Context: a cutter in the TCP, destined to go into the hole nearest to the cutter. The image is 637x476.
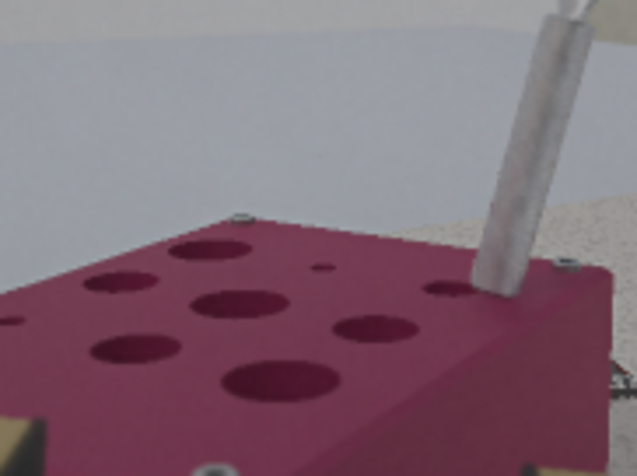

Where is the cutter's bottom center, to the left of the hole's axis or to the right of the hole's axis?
Right
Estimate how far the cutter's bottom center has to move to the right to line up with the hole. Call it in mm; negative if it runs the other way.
-5.8
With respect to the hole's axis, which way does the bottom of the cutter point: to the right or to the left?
Left
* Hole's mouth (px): [450, 287]
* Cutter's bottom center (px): [493, 291]
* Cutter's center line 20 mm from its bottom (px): [532, 152]
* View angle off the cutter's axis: 75.6°
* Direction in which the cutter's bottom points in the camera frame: [-0.24, 0.95, 0.18]
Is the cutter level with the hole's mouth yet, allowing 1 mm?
Yes
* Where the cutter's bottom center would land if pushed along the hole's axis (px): [492, 297]
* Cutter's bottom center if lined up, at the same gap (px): [450, 282]
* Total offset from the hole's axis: 7.1 mm
